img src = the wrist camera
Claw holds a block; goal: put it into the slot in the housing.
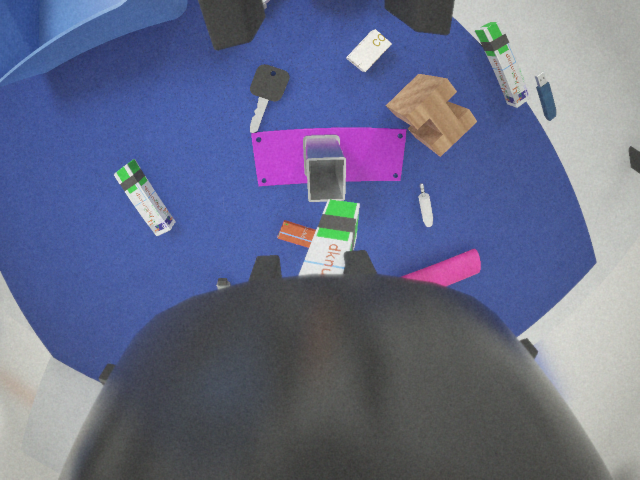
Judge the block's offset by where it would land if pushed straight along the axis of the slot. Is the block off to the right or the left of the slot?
It's off to the right.
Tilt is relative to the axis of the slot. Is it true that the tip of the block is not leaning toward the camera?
No
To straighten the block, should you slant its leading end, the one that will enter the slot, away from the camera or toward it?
away
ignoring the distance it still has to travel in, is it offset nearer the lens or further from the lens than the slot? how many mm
nearer the lens, 1.7 mm
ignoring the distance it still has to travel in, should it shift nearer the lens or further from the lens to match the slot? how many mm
further from the lens, 1.7 mm
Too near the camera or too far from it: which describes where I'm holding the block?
Too near the camera.
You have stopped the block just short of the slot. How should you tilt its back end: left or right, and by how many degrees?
Right, 19°
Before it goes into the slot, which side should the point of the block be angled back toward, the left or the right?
It should be angled back toward the left.
